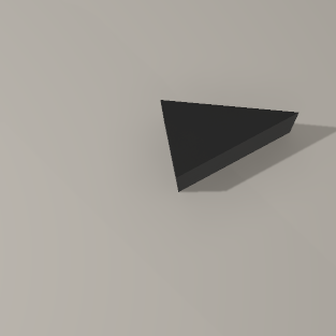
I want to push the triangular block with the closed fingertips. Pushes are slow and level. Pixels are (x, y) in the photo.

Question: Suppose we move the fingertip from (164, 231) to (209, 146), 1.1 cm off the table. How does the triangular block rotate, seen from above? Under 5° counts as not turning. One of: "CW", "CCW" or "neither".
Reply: CW
